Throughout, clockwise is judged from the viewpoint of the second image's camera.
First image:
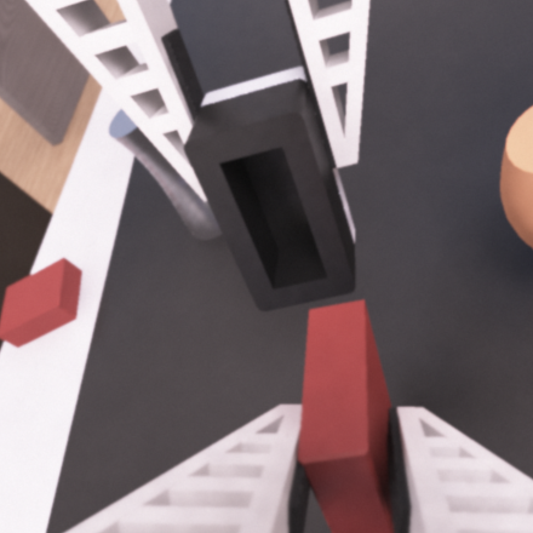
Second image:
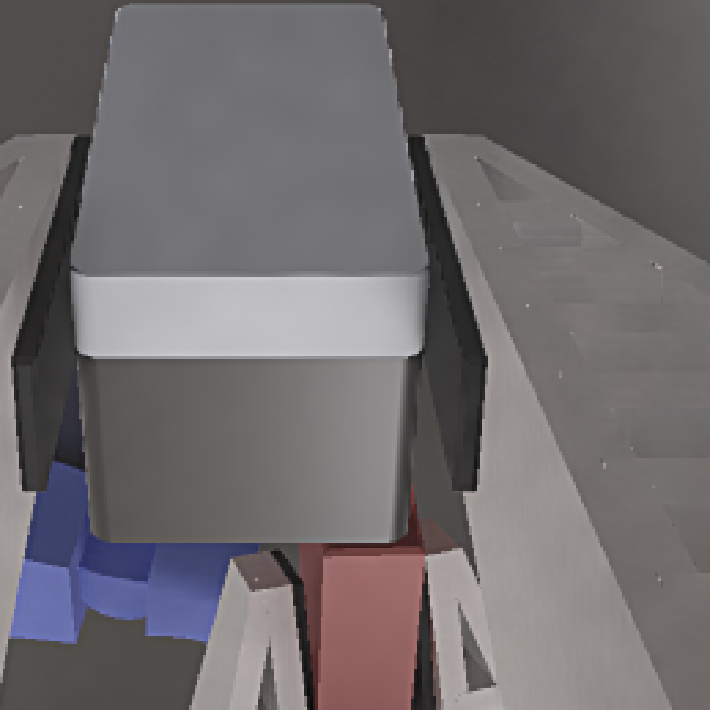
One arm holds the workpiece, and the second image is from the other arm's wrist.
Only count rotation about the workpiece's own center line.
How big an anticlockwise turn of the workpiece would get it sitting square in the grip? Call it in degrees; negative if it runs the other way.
+13.4
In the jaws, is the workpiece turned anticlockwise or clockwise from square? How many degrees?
Clockwise, 13.4°
